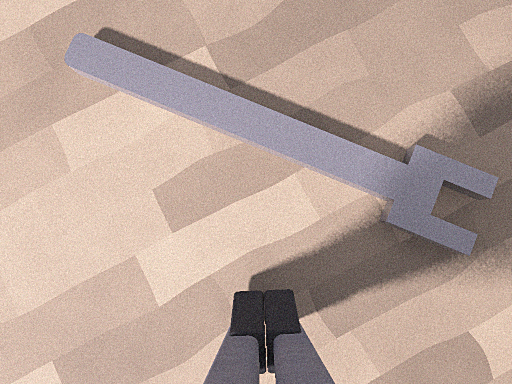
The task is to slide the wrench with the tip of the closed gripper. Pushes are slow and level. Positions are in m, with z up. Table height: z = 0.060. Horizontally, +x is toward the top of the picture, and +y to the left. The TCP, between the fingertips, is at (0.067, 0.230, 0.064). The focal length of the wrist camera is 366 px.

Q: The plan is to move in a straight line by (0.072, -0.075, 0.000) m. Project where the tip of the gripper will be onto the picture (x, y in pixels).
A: (460, 116)

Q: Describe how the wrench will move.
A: It slides, and turns counterclockwise by about 30° (seen from above).
